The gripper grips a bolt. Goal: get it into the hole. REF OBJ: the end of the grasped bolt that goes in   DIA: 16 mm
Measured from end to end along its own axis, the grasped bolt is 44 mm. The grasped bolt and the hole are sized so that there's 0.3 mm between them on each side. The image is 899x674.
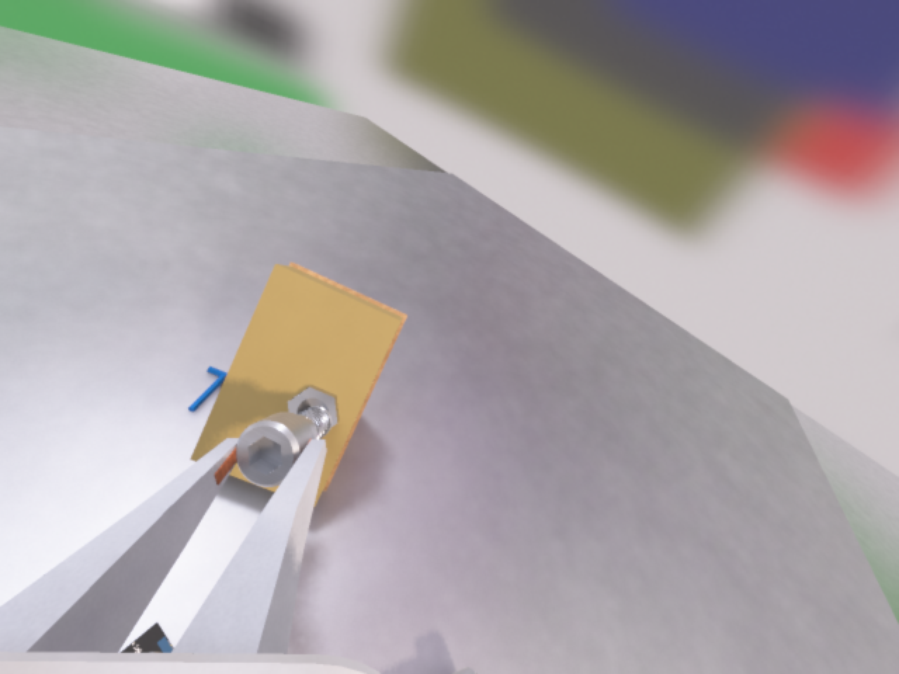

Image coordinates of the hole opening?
[312, 412]
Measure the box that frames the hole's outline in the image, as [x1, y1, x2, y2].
[297, 398, 328, 427]
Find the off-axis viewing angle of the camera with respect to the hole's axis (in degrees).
25
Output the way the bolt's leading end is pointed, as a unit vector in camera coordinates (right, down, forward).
[0.07, 0.00, 1.00]
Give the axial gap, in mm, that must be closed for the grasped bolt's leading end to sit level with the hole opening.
20.3 mm
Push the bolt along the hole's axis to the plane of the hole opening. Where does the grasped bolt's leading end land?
[327, 407]
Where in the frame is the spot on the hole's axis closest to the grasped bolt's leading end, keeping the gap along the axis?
[300, 427]
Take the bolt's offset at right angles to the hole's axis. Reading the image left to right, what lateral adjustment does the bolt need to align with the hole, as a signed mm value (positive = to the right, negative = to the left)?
-8.2 mm
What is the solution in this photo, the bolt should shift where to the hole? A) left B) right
A
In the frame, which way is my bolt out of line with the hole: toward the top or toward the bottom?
top
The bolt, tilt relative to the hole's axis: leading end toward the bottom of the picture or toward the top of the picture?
down
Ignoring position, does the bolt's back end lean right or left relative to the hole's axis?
left
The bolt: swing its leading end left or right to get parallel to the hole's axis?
left
